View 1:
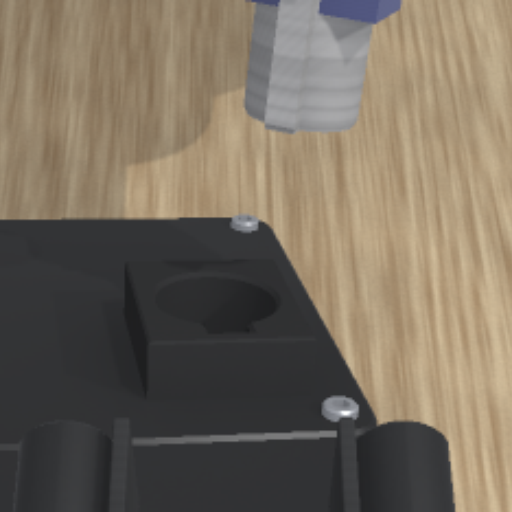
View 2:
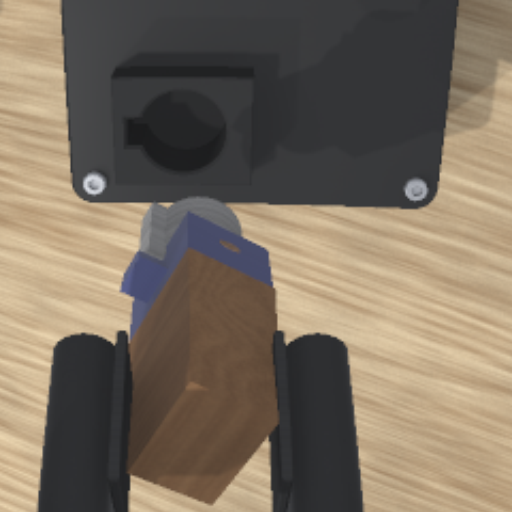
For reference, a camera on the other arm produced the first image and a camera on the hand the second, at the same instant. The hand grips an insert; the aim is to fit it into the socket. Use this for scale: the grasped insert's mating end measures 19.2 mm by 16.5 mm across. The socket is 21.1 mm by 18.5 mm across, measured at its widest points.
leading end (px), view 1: (299, 117)
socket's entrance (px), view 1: (216, 297)
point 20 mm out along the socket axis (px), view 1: (223, 166)
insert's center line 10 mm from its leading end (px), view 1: (309, 44)
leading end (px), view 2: (198, 233)
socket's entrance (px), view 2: (182, 132)
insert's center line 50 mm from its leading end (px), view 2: (201, 400)
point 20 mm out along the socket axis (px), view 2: (178, 165)
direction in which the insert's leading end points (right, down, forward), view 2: [-0.01, -0.64, 0.77]
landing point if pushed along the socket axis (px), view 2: (201, 183)
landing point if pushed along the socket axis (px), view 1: (285, 285)
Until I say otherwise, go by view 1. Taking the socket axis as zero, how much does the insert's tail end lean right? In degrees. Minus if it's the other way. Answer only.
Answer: 3.3
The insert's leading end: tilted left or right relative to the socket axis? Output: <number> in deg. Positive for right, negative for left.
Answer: -3.3
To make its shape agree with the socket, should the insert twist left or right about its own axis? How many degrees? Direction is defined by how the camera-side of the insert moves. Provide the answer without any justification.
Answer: right, 29.0°
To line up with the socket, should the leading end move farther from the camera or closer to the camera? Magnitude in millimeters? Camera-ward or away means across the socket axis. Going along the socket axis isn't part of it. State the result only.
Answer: closer, 6.4 mm
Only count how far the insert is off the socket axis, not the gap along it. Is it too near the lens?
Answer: No
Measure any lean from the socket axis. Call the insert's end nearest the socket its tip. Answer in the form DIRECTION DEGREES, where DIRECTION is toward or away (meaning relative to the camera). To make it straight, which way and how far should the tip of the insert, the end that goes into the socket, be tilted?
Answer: away 2.8
